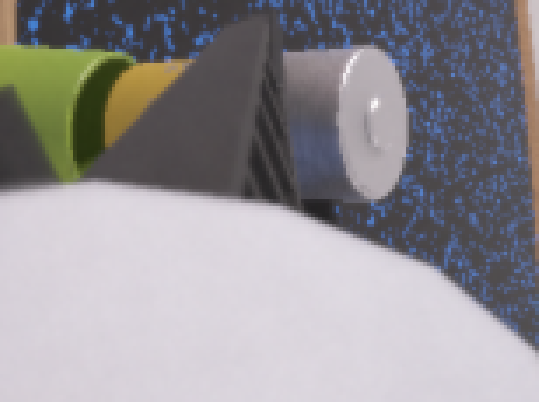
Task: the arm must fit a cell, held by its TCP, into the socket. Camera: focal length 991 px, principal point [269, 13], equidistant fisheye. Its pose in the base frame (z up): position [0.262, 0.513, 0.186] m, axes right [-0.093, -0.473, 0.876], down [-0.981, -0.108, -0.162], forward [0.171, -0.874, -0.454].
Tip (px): [147, 129]
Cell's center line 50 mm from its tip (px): [377, 123]
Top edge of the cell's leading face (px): [149, 64]
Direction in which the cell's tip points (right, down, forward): [-0.84, 0.09, 0.53]
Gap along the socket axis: 4.8 mm
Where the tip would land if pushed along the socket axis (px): [127, 127]
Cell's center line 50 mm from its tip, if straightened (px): [388, 153]
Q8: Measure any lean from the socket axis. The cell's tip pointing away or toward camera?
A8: away
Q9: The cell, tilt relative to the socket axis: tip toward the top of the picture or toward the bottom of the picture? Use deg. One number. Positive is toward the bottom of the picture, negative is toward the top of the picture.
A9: 6
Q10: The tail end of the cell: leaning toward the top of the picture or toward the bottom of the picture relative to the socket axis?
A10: Up
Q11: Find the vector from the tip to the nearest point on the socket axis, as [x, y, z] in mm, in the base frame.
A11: [-0.1, 4.3, 0.1]
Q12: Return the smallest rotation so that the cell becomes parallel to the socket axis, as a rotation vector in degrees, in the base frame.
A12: [6, -6, 1]
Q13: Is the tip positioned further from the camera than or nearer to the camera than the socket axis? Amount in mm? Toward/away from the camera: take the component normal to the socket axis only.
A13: Further, 4.3 mm
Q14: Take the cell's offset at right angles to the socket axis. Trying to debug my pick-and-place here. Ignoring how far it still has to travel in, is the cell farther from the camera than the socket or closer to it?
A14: Farther
